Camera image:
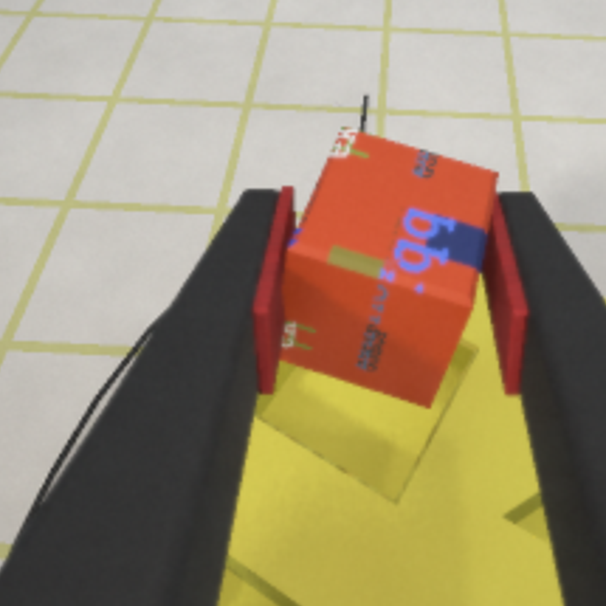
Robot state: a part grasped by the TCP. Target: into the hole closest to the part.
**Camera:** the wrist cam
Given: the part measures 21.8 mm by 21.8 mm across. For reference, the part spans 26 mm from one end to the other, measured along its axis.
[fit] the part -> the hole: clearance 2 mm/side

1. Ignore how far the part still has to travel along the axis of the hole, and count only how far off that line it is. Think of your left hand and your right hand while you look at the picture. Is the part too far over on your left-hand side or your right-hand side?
It's too far over on the right-hand side.

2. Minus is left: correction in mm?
-1.1 mm

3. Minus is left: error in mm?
1.1 mm

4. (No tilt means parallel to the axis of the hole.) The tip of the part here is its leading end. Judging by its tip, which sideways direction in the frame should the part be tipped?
Right

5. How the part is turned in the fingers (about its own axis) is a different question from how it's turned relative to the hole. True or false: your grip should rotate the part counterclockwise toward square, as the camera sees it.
True

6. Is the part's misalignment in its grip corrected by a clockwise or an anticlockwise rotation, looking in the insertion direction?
Anticlockwise

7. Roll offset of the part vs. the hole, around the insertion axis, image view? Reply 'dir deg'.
ccw 16

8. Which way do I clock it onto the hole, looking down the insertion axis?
Clockwise

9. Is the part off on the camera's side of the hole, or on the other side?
the other side

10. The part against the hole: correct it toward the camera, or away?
toward the camera

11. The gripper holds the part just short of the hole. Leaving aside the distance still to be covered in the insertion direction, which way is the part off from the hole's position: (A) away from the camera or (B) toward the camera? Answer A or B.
A
